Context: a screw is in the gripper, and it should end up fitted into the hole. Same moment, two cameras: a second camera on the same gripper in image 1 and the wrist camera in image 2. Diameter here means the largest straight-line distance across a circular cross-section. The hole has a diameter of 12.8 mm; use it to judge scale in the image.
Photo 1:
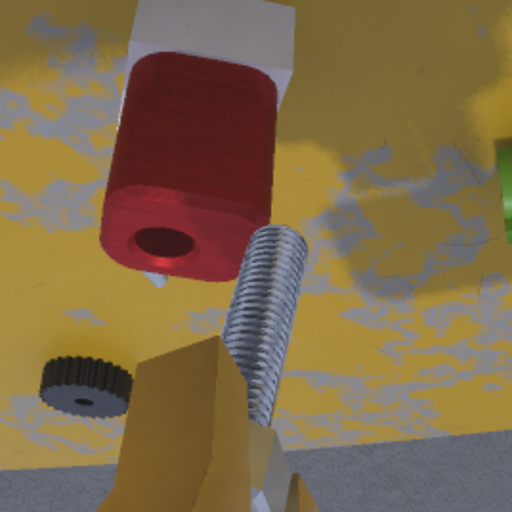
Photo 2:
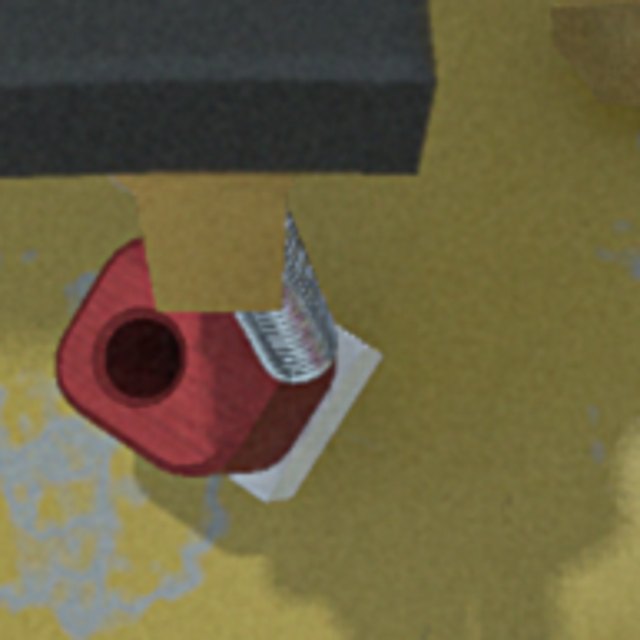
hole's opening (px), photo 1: x=163, y=247
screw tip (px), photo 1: x=279, y=246
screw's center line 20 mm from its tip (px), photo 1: x=261, y=315
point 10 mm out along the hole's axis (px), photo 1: x=157, y=289
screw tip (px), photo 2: x=299, y=346
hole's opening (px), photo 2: x=138, y=357
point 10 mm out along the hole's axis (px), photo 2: x=115, y=352
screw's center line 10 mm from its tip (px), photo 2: x=284, y=315
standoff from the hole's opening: 4.5 mm
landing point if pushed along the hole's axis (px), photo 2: x=305, y=349
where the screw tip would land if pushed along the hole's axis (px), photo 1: x=280, y=227
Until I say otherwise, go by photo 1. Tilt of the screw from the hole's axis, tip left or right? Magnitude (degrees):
9° right
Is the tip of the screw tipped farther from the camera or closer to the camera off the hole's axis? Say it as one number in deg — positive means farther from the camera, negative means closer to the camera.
19
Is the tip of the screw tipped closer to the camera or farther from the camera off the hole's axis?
farther
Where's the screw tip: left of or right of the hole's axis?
right
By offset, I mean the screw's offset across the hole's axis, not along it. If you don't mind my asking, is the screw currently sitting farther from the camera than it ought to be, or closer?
closer
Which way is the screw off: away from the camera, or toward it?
toward
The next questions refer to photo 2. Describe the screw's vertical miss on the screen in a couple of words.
Too far up
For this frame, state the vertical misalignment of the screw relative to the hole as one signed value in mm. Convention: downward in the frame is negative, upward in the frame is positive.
+8.2 mm
